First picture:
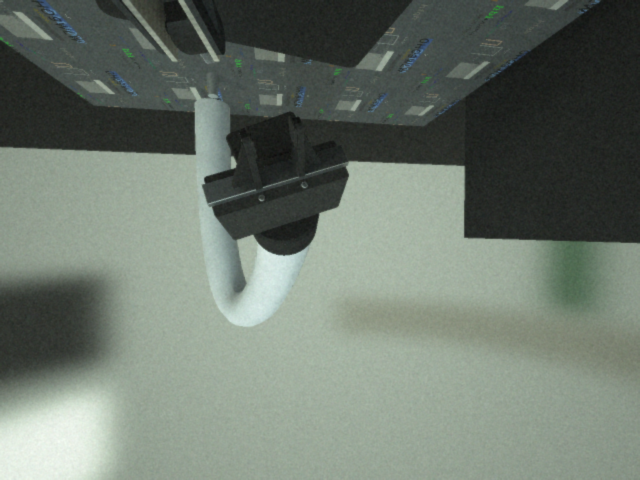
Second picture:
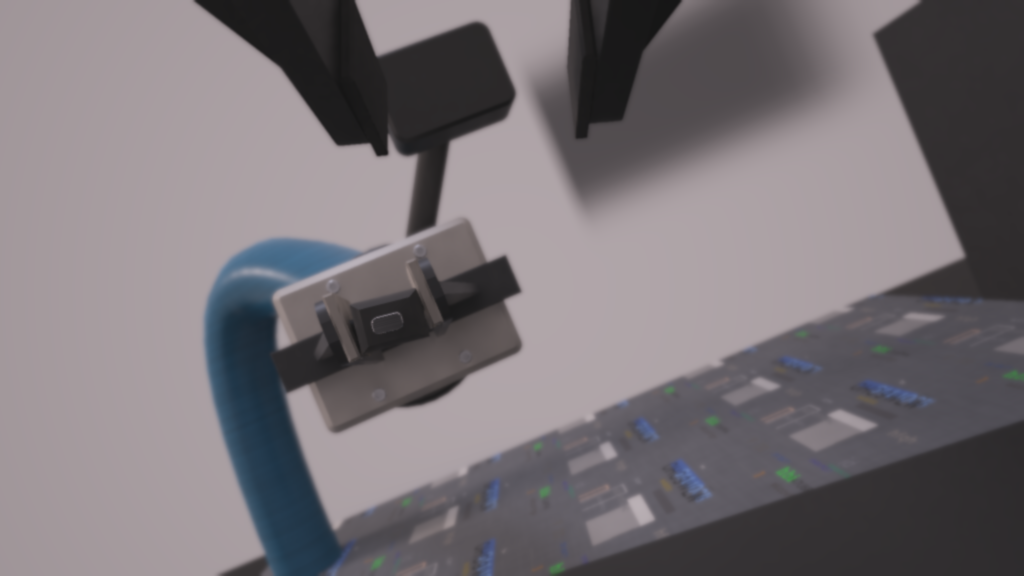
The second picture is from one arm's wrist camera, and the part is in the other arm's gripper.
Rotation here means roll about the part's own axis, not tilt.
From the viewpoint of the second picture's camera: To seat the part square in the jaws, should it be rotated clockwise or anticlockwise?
anticlockwise
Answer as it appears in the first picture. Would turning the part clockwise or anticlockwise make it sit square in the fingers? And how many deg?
clockwise, 8.7 degrees
